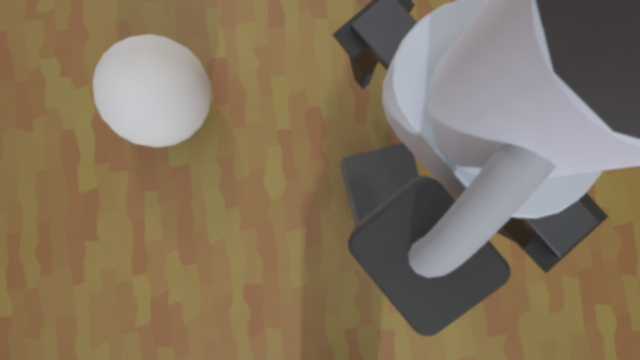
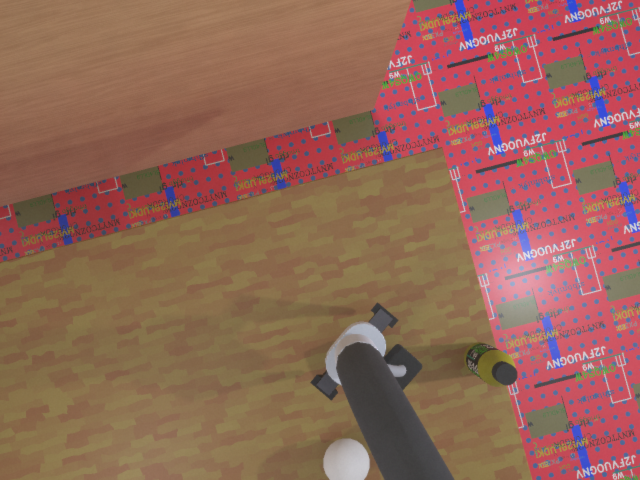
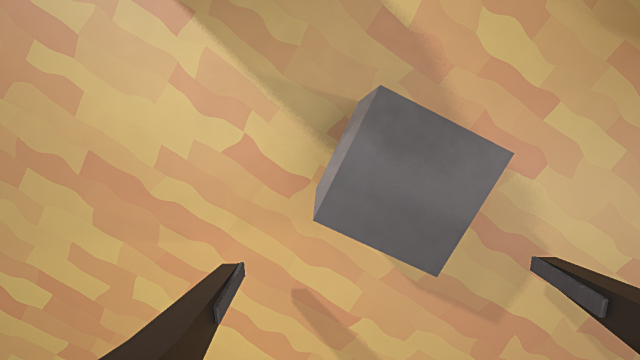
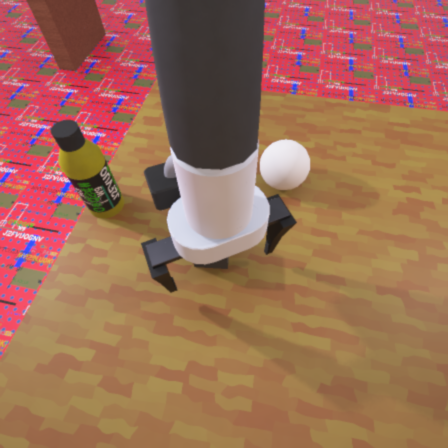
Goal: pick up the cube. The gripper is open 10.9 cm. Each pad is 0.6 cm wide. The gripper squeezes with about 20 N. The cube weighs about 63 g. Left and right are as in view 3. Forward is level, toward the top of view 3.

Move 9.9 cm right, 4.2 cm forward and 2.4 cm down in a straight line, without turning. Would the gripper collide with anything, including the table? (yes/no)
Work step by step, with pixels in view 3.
Path of the gripper's tip: (386, 265) to (604, 150)
Height above the table: 2.1 cm to -0.3 cm
After 4.3 cm, a finger hits the cube at (347, 235).
Answer: yes
